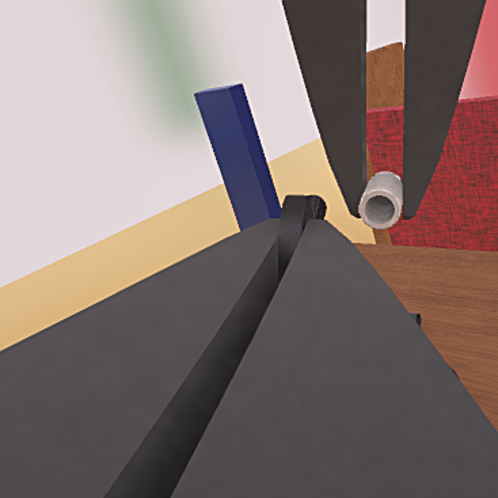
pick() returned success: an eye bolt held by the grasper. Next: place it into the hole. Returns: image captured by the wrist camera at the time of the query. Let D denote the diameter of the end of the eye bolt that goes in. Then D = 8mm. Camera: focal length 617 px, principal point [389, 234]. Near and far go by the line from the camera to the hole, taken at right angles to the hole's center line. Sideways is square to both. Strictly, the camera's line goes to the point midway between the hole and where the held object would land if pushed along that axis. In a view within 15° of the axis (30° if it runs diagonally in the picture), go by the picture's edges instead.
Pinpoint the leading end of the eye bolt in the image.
[313, 207]
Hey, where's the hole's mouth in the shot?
[379, 209]
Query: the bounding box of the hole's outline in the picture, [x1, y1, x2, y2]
[364, 195, 394, 224]
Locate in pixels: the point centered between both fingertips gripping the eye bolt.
[299, 241]
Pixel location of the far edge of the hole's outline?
[373, 222]
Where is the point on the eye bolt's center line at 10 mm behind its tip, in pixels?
[309, 217]
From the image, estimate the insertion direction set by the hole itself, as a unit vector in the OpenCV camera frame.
[0.06, -0.31, 0.95]
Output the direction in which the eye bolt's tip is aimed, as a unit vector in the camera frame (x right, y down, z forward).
[-0.02, -0.30, 0.95]
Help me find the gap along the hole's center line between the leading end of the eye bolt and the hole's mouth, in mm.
1.2
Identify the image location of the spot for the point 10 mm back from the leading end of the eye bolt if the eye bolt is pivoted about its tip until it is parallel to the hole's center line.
[306, 217]
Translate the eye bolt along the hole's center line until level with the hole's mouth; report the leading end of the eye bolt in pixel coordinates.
[314, 206]
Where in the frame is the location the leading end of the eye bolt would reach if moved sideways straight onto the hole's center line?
[379, 211]
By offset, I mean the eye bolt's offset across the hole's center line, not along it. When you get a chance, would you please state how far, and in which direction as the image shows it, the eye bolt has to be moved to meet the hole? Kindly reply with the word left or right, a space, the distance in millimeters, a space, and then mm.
right 17.2 mm
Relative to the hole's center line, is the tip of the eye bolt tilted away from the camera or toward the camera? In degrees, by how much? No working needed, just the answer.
3° away
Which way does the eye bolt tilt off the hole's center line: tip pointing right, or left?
Left
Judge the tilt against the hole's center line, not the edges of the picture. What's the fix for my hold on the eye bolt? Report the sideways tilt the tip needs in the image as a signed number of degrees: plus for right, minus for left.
4°
